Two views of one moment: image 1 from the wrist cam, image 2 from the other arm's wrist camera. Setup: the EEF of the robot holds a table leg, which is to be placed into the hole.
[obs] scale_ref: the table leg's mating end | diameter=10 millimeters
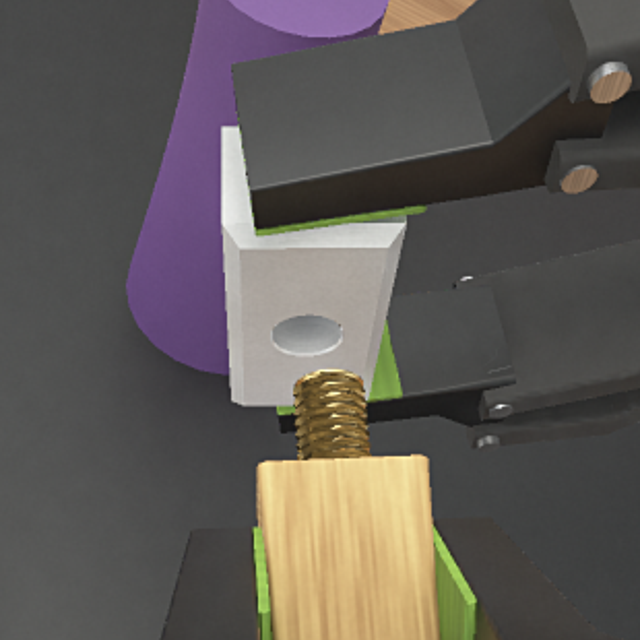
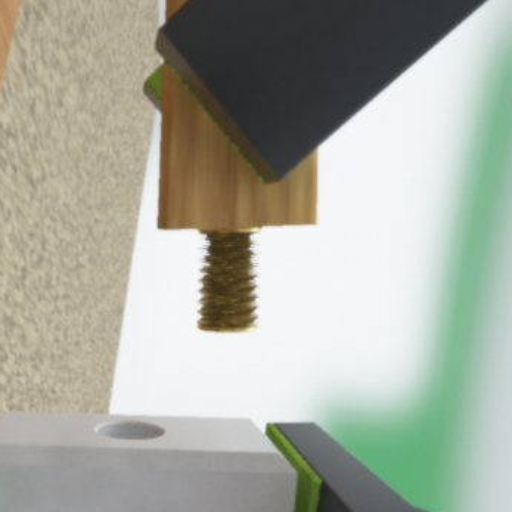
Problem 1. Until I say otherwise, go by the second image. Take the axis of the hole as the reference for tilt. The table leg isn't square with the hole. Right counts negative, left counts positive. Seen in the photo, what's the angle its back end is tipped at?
2.7°
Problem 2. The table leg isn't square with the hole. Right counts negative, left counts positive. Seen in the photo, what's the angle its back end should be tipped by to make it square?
-2.7°
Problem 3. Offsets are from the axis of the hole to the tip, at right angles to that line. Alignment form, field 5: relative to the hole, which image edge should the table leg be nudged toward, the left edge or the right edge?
Left edge
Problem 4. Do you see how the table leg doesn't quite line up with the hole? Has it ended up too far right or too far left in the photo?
It's ended up too far right.
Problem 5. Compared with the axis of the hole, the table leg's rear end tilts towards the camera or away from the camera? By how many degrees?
2.1 degrees towards
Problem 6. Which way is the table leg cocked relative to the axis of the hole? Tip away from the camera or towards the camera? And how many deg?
2.1 degrees away
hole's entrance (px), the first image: (306,336)
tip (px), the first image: (328,384)
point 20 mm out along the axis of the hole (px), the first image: (311,449)
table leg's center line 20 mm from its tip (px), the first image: (339,523)
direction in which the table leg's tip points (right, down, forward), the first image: [-0.05, -0.92, 0.38]
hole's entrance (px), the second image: (130,429)
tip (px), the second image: (227,328)
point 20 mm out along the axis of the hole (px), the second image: (134,309)
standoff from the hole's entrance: 17.4 mm
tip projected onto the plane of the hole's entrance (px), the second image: (219,435)
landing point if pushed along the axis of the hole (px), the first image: (322,280)
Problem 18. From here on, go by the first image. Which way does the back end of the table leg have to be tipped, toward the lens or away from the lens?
Toward the lens
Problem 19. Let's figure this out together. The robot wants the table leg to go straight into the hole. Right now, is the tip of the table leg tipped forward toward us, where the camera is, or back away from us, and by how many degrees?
Forward toward us, 3.1 degrees.
